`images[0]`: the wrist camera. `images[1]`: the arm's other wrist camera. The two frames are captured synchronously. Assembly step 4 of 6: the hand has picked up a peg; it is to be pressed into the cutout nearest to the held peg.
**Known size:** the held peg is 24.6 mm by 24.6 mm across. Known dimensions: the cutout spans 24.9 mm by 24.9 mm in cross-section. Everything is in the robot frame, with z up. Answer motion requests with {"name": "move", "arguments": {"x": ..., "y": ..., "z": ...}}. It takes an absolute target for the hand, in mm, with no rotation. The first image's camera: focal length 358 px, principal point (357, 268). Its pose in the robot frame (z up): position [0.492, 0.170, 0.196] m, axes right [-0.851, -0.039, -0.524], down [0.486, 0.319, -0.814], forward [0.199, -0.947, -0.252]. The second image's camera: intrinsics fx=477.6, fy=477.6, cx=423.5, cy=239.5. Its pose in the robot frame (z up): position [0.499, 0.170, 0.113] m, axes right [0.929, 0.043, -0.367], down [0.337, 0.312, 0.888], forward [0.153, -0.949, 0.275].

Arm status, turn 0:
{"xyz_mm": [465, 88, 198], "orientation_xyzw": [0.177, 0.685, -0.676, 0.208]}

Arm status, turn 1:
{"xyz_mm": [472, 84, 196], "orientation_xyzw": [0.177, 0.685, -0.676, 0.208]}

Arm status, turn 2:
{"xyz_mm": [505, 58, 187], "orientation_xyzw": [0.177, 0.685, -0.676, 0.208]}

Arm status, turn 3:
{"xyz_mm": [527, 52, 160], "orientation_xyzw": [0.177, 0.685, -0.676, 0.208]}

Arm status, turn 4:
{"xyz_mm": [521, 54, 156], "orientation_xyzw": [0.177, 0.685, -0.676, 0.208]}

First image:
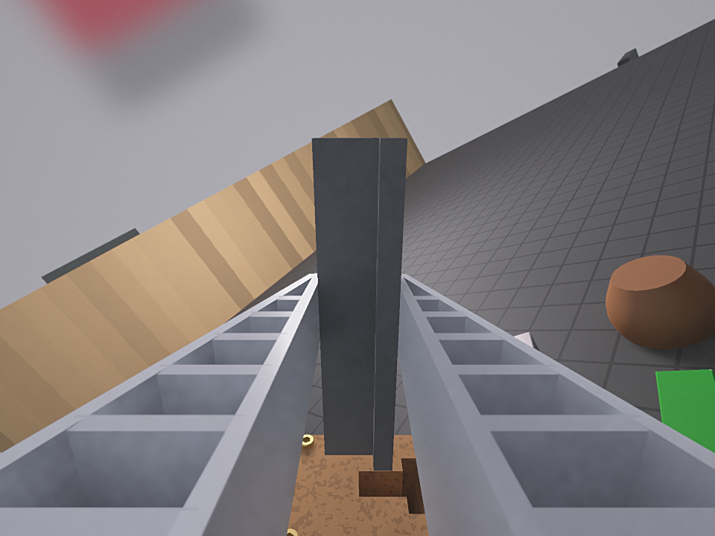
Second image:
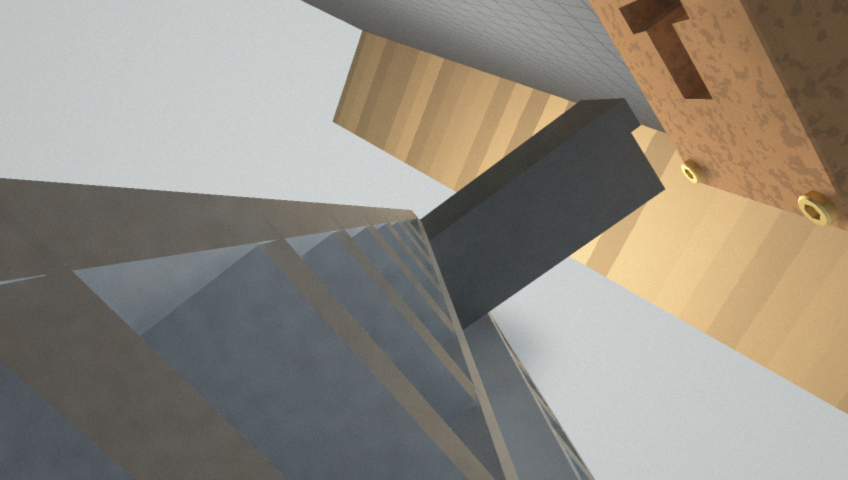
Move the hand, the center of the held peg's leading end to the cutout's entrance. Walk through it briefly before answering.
Now at [521, 54, 156]
Move by [-3, 4, -20]
x: 521 - 3 = 518
y: 54 + 4 = 58
z: 156 - 20 = 136
Final answer: {"name": "move", "arguments": {"x": 518, "y": 58, "z": 136}}
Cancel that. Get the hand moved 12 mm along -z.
{"name": "move", "arguments": {"x": 521, "y": 54, "z": 144}}
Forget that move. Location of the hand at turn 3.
[527, 52, 160]
